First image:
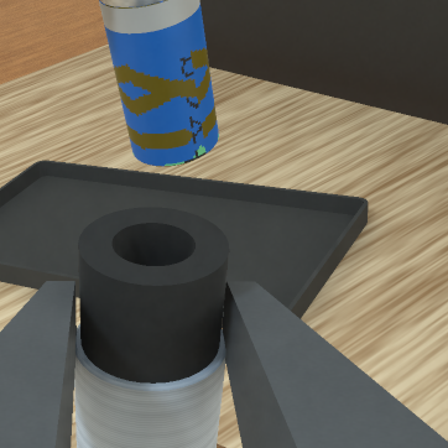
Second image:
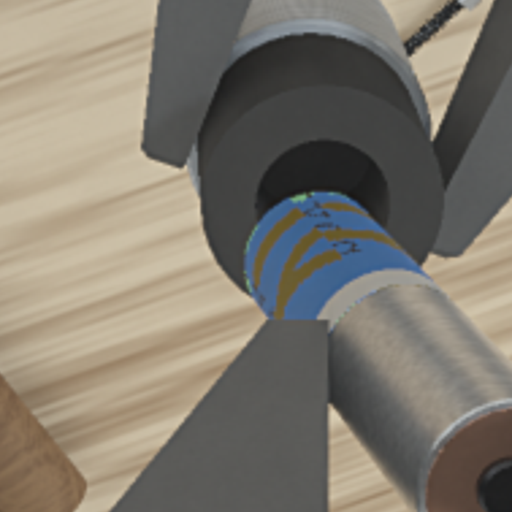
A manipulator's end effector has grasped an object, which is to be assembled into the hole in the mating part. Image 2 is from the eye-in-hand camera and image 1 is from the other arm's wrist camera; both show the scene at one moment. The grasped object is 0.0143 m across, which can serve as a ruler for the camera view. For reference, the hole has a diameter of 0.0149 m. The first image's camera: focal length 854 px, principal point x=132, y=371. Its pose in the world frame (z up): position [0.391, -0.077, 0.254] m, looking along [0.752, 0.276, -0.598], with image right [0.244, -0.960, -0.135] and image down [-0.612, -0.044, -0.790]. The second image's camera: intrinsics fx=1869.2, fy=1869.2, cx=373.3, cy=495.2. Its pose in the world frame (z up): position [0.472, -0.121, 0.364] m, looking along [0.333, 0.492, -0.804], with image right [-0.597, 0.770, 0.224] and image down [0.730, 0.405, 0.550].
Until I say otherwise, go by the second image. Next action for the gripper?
Swing the object's tail end 13 degrees left and 2 degrees towards the camera, pivoting on its leading end. Shift the object 2.3 mm right and 1.8 mm away from the camera. Then push it straight in.
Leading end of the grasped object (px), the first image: x=175, y=143
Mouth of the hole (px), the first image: x=153, y=243
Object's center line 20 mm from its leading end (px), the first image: x=153, y=23
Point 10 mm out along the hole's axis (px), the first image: x=155, y=192
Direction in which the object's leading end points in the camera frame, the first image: [0.20, 0.70, 0.69]
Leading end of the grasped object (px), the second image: x=311, y=258
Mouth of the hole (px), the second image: x=323, y=205
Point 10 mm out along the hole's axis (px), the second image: x=330, y=238
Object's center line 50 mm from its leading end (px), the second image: x=503, y=483
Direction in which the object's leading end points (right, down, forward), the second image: [-0.33, -0.46, 0.83]
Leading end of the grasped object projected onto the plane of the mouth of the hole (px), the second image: x=299, y=194
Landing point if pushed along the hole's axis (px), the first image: x=170, y=244
